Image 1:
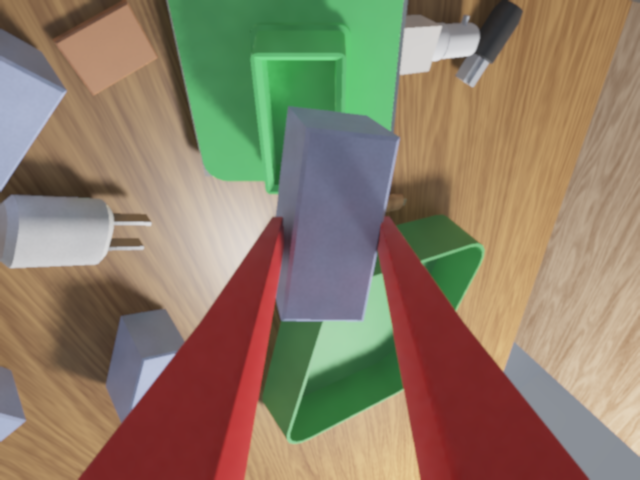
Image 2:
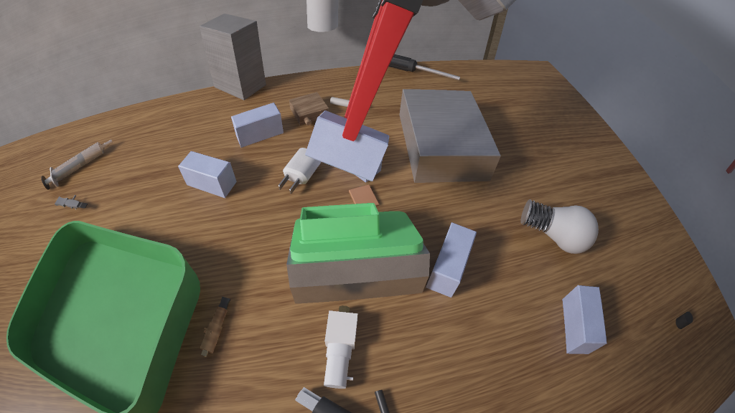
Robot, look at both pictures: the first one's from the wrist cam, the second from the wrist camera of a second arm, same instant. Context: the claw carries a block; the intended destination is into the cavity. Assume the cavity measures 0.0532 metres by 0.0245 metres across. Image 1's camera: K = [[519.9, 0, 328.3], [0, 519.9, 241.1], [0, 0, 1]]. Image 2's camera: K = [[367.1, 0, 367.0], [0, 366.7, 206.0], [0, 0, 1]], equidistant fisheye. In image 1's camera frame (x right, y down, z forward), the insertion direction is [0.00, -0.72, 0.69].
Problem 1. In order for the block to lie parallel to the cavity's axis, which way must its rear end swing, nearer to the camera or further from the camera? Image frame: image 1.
further
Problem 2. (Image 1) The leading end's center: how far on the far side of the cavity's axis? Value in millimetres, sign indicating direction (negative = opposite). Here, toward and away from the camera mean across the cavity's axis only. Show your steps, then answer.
Image 1: leading end at [315, 195], cavity at [301, 132]
Image 2: leading end at [340, 163], cavity at [338, 210]
Let g be the gap along the axis, d the offset away from image 1's camera, and s the offset to the right in image 1
s ≈ 5.4 mm
In image 1 it looks 18.7 mm out along the axis: 0.56 g + 0.83 d - 0.02 s = 18.7
In image 2 it looks 35.1 mm out along the axis: 0.95 g + 0.01 d - 0.32 s = 35.1
Solving: g = 38.8 mm, d = -3.5 mm
Answer: -3.5
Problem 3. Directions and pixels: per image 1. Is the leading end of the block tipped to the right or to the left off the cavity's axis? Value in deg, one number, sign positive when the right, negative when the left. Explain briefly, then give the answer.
Leading end at [315, 195]
30 mm back along its center line: [337, 234]
If it were straight, that would be at [313, 270]
The difference has a component of 21.9 px to the right
At about 3.85 px/mm, that's 21.9 / 3.85 = 5.7 mm
Its rear end leans asin(5.7 / 30) = 11° that way, so its leading end points to the left
Answer: -11
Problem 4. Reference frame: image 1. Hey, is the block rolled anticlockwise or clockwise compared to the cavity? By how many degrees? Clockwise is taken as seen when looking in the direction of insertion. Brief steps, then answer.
Across its leading end, its midline runs from [280, 193] to [348, 198]
Matched to the cavity, that would run from [280, 199] to [349, 192]
So it's rolled about 11° clockwise
Answer: clockwise, 11°
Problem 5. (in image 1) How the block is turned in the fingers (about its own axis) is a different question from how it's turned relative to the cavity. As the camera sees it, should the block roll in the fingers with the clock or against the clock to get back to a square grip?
against the clock
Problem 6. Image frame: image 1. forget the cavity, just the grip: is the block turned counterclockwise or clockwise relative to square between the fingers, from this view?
clockwise
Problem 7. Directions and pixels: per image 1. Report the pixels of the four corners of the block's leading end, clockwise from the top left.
[290, 109], [362, 117], [336, 270], [272, 267]
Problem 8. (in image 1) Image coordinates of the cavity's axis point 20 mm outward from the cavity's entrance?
[299, 166]
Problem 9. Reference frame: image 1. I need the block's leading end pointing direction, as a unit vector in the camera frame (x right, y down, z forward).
[-0.21, -0.40, 0.89]
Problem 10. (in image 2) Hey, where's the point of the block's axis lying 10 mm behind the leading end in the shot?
[345, 151]
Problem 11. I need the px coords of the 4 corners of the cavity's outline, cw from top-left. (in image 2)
[305, 208], [370, 204], [374, 213], [304, 218]
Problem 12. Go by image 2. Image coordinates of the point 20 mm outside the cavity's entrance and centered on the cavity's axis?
[337, 186]
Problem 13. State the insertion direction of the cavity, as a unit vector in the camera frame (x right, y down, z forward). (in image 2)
[0.03, 0.95, 0.31]
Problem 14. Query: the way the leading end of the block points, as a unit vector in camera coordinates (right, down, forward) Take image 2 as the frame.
[-0.36, 0.82, 0.45]
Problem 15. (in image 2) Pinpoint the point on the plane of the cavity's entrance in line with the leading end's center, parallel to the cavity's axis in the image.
[343, 213]
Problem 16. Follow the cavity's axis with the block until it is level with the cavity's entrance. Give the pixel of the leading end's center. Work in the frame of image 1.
[317, 124]
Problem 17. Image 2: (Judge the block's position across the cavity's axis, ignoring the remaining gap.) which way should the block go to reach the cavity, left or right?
left
